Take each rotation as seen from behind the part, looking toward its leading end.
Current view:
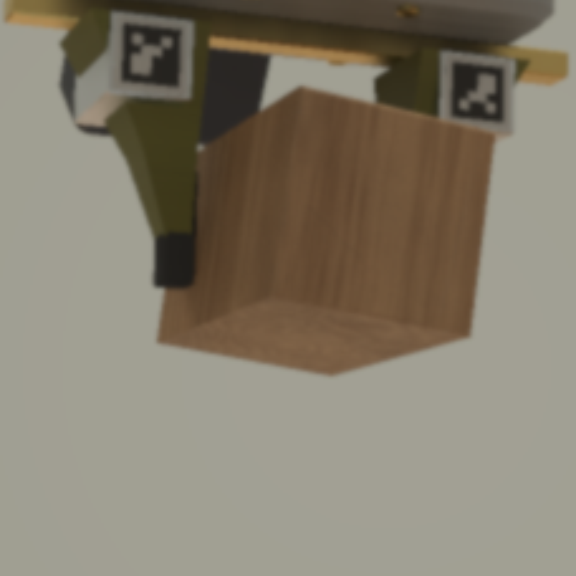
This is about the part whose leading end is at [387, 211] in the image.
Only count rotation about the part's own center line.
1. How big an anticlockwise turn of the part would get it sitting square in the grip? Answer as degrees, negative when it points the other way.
-6.6
